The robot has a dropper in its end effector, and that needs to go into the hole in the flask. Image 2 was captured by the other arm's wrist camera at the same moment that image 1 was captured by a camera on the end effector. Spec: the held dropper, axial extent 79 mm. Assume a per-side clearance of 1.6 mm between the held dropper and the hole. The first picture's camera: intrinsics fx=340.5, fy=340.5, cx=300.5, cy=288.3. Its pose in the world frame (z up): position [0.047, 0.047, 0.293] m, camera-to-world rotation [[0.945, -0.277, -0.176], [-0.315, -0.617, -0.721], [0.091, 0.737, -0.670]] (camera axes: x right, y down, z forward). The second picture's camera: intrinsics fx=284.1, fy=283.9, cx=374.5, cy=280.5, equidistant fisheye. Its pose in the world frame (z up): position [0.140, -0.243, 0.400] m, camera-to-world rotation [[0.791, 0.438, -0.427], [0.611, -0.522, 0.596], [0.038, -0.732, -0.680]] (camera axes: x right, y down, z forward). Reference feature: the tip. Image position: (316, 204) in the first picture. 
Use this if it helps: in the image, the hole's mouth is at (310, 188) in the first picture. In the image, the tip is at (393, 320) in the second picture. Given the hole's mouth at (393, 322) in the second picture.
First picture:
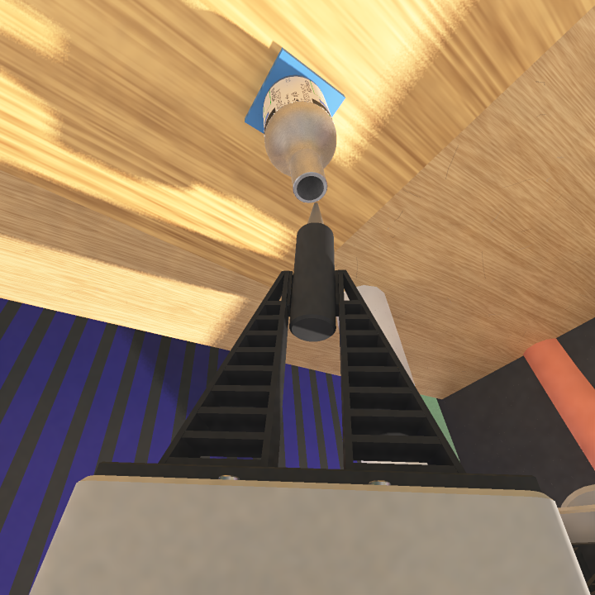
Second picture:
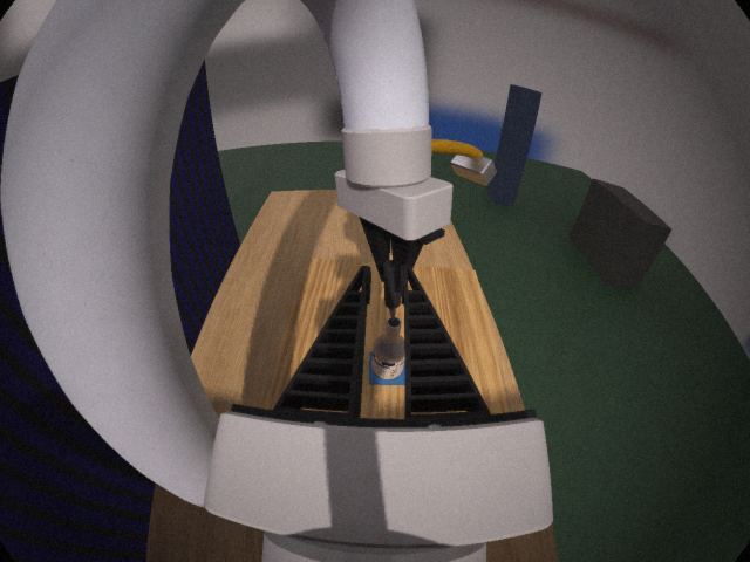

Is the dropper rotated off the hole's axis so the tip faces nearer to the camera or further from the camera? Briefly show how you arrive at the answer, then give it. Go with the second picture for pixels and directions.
Tip at (393, 320)
50 mm back along its center line: (392, 286)
If it were straight, that would be at (397, 289)
The difference has a component of 2.8 px further from the camera
At about 0.66 px/mm, that's 2.8 / 0.66 = 4.2 mm
Its back end leans asin(4.2 / 50) = 5° that way, so its tip points nearer to the camera
=> nearer
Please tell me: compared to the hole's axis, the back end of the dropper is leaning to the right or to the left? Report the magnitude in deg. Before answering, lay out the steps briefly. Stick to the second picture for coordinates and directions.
Tip at (393, 320)
50 mm back along its center line: (392, 286)
If it were straight, that would be at (397, 289)
The difference has a component of 5.1 px to the left
At about 0.95 px/mm, that's 5.1 / 0.95 = 5.4 mm
Its back end leans asin(5.4 / 50) = 6° that way, so its tip points to the right
=> 6° left
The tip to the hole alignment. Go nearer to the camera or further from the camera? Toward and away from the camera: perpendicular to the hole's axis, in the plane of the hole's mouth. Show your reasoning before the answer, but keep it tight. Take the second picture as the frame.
The second picture: tip at (393, 320), hole at (393, 322)
The first picture: tip at (316, 204), hole at (310, 188)
Let g be the gap along the axis, d the offset away from the second picture's camera, and s the offset to the right in the second picture
s ≈ -1.5 mm
In the second picture it looks 2.5 mm out along the axis: 0.63 g + 0.78 d = 2.5
In the first picture it looks 8.4 mm out along the axis: 0.53 g - 0.68 d - 0.5 s = 8.4
Solving: g = 9.1 mm, d = -4.2 mm
=> further
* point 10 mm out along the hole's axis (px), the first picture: (312, 199)
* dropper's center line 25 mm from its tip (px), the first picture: (315, 235)
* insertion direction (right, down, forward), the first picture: [-0.09, -0.74, 0.67]
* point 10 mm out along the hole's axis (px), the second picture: (394, 317)
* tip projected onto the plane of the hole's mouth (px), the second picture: (392, 324)
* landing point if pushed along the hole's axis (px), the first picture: (314, 194)
